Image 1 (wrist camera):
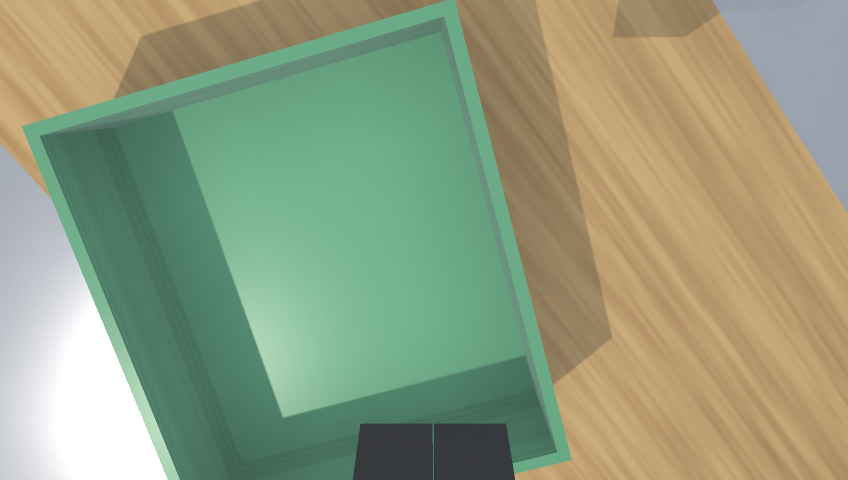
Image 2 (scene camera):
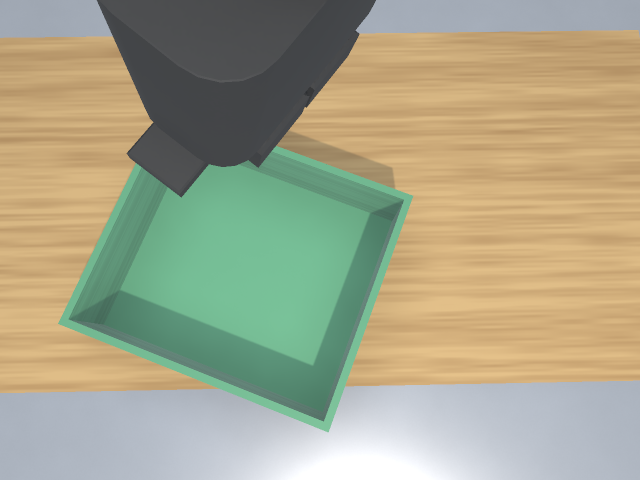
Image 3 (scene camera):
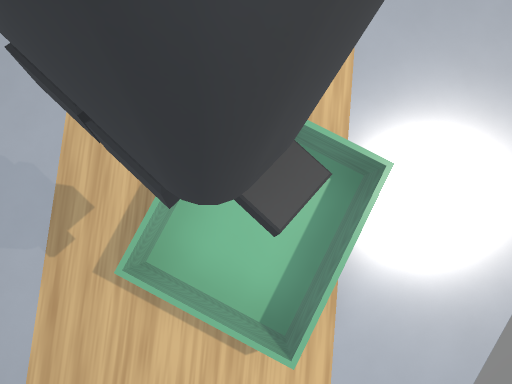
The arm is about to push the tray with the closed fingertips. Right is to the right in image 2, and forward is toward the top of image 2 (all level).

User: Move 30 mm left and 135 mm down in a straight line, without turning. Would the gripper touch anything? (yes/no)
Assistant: no
